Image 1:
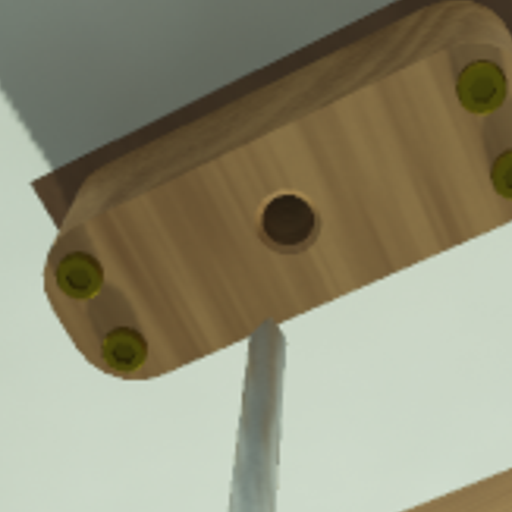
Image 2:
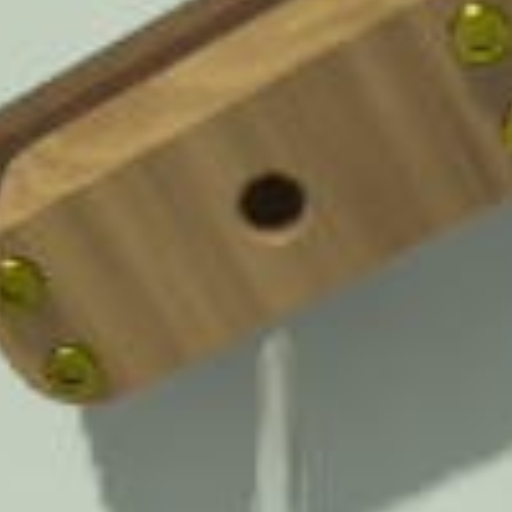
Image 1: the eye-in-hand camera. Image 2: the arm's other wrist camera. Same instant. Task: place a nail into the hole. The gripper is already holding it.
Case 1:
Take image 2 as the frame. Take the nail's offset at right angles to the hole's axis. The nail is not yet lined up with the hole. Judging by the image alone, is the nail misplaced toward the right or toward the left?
Toward the right
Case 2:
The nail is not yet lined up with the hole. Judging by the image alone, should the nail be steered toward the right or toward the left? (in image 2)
Toward the left
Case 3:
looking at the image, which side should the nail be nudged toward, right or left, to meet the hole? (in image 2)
left
